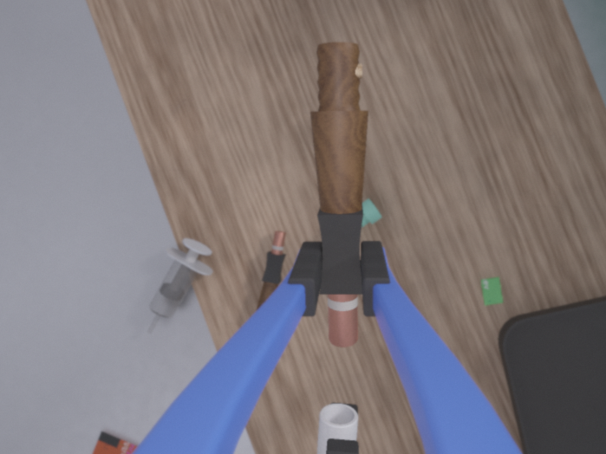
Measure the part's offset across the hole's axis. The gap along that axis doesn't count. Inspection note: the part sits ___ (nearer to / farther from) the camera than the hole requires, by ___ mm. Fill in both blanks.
Nearer to, 3.5 mm
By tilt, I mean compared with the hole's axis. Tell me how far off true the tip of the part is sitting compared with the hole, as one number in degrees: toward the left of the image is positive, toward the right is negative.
-5°
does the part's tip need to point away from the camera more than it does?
no
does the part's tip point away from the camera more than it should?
yes
